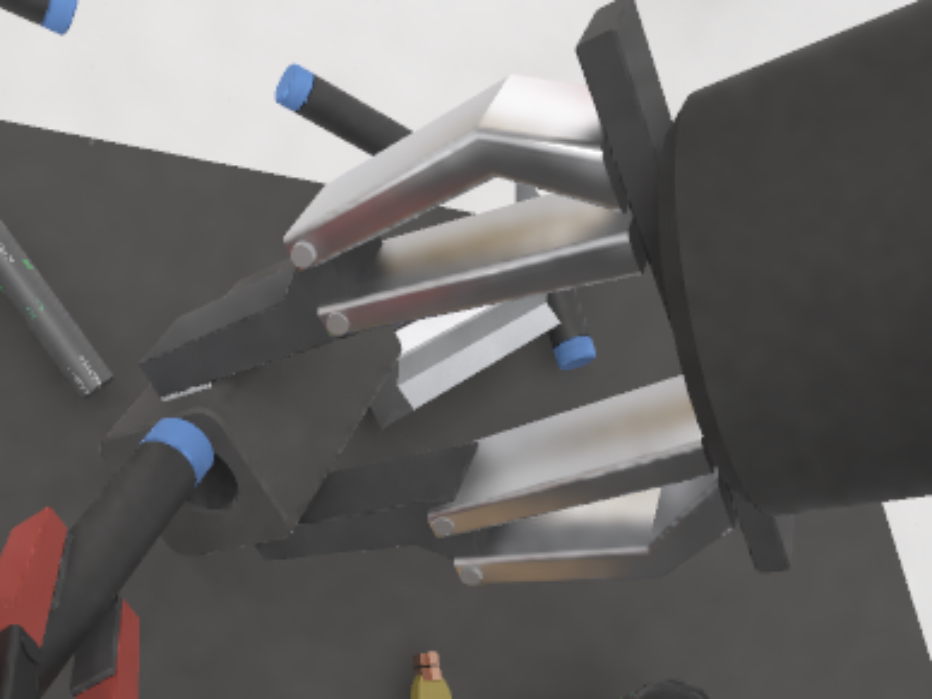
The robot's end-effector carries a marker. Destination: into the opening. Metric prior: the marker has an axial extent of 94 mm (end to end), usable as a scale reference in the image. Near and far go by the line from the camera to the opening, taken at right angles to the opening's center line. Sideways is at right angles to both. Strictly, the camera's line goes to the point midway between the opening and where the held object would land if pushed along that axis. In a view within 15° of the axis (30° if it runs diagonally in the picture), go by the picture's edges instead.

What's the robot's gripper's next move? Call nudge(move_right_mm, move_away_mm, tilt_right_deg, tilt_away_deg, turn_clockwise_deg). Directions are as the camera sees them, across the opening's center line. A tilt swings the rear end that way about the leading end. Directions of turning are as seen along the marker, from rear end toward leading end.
nudge(6.9, 8.9, 0, 0, 0)

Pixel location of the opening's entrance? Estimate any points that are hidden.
(196, 478)

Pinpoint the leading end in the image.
(184, 443)

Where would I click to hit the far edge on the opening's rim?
(179, 499)

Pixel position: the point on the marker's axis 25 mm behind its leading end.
(130, 514)

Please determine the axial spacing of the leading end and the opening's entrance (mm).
1.4

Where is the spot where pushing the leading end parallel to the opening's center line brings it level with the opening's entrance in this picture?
(187, 439)
